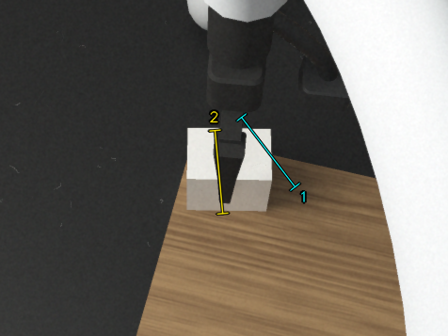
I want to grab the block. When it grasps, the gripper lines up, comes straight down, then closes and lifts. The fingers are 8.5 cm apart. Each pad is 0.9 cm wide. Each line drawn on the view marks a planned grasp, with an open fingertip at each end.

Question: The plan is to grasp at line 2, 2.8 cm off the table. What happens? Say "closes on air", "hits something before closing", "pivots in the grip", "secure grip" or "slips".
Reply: secure grip
